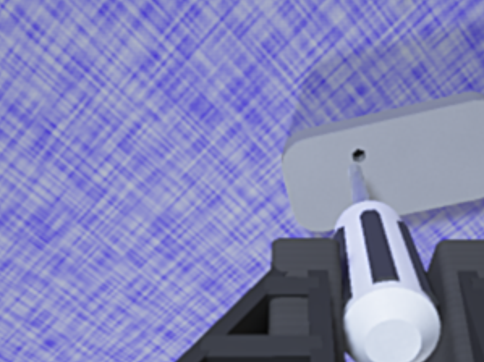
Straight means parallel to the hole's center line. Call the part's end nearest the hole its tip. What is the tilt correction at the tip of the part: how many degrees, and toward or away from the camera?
6° toward the camera
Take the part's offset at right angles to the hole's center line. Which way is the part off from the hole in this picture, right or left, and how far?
Left, 2.2 mm
